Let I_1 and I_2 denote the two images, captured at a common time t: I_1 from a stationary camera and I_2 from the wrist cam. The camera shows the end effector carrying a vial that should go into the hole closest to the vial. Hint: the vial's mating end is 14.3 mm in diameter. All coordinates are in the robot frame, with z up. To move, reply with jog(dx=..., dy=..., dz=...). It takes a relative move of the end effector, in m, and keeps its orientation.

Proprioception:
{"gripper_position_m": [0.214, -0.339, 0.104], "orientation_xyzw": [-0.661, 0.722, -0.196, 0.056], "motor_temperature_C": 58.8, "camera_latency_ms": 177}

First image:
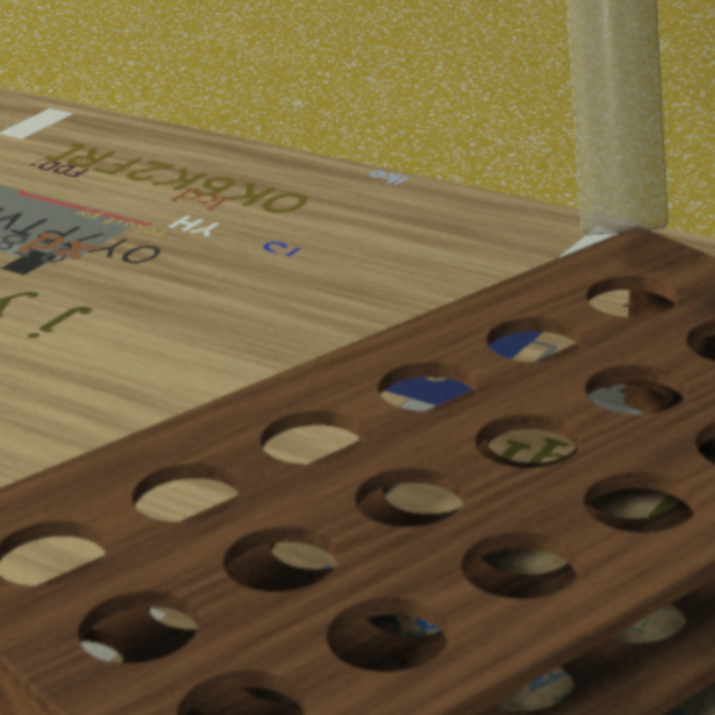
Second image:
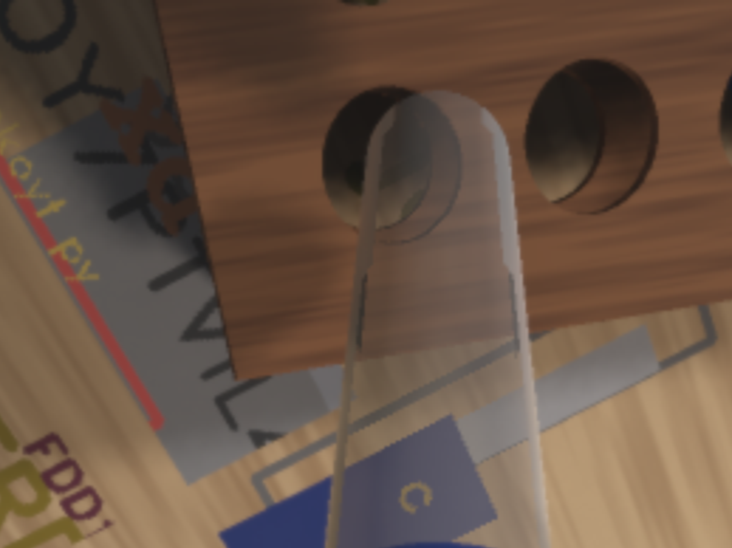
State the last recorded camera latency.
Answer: 177 ms
